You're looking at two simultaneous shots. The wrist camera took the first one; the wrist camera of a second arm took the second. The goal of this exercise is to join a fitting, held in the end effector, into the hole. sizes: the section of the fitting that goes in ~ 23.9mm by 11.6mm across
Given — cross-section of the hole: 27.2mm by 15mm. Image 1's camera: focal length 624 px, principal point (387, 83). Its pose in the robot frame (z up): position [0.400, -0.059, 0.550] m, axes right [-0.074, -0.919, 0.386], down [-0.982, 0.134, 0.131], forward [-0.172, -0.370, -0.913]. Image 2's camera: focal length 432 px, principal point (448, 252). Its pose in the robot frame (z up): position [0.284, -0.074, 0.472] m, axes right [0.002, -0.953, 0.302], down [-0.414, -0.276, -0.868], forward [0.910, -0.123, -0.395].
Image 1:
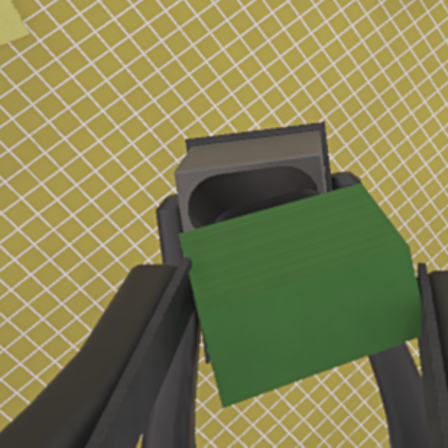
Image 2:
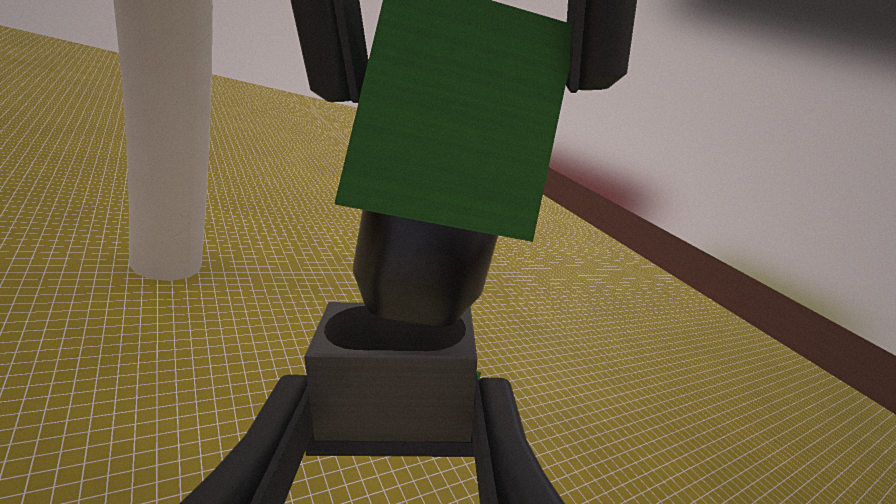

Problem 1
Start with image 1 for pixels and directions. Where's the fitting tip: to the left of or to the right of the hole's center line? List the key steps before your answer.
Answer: Tip at (269, 218), hole at (254, 204)
Gap along the axis ≈ 4.7 mm
Pushed straight in, it lands at (270, 210)
Its miss has a component of 17.1 px to the right
Scale that way ≈ 4.84 px/mm
Offset = 17.1 / 4.84 = 3.5 mm
So: Right
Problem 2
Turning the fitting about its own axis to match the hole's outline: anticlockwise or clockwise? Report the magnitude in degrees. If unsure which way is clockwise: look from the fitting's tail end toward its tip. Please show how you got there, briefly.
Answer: Across its tip, its midline runs from (226, 230) to (310, 207)
Matched to the hole, that would run from (226, 227) to (310, 210)
So it's rolled about 5° anticlockwise
So: Clockwise, 5 degrees
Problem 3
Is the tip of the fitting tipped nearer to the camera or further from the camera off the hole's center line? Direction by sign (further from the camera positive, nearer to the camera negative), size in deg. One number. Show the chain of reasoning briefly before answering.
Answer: Tip at (269, 218)
50 mm back along its center line: (317, 320)
If it were straight, that would be at (245, 369)
The difference has a component of 52.8 px nearer to the camera
At about 7.45 px/mm, that's 52.8 / 7.45 = 7.1 mm
Its tail end leans asin(7.1 / 50) = 8° that way, so its tip points further from the camera
So: 8
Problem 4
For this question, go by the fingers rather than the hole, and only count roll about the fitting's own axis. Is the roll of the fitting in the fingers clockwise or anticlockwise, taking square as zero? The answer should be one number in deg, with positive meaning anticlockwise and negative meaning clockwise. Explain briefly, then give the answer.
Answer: Across its tip, its midline runs from (226, 230) to (310, 207)
Square in the fingers, that would run from (225, 220) to (311, 216)
So it's rolled about 14° anticlockwise
So: 14
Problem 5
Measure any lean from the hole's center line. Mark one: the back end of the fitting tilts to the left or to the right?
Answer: right
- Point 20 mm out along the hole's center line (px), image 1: (245, 243)
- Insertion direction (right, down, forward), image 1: [-0.13, -0.16, 0.98]
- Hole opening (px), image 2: (395, 326)
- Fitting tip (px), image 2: (411, 311)
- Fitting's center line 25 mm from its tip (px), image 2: (441, 180)
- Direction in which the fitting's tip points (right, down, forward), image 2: [-0.22, 0.92, 0.32]
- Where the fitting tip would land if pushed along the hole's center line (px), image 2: (411, 332)
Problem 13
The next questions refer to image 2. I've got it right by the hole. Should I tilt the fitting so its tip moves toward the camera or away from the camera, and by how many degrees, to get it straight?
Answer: Tip away from the camera, 4°
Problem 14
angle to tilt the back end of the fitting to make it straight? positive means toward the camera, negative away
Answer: +4°
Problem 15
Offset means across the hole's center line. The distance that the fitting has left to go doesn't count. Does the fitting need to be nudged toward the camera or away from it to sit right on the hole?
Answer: Away from it
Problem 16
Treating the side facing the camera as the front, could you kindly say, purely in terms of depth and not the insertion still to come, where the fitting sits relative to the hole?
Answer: In front of it
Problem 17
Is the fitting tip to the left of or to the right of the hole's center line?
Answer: Right
